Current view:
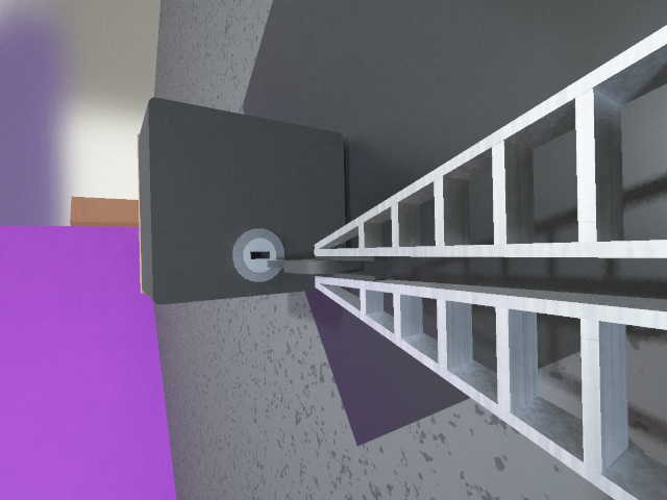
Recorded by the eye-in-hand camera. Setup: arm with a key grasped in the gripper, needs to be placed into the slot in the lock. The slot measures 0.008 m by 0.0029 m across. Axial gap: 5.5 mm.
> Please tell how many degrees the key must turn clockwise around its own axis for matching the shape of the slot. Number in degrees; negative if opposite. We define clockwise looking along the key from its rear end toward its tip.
0
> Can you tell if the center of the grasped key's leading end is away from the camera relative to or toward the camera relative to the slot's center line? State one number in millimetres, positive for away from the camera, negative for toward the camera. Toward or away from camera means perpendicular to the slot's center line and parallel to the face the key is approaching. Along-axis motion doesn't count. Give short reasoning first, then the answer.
Tip at [273, 263], slot at [260, 255]
Gap along the axis ≈ 5.5 mm
Pushed straight in, it lands at [267, 263]
Its miss has a component of 7.6 px away from the camera
Scale that way ≈ 2.4 px/mm
Offset = 7.6 / 2.4 = 3.2 mm
So: 3.2
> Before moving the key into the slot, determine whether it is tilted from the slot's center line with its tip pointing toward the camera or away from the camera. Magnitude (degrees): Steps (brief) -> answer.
If it were straight, the key would be seen about 23° from end-on
It's seen about 26° from end-on
Its rear end leans 26 - 23 = 3° away from the camera, so its tip points toward the camera
So: Toward, 3°
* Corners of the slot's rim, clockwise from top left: [250, 251], [269, 251], [269, 258], [250, 259]
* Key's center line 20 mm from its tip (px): [299, 264]
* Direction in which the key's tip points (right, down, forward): [-0.58, 0.01, 0.82]
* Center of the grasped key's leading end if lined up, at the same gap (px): [265, 255]
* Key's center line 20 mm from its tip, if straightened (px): [296, 264]
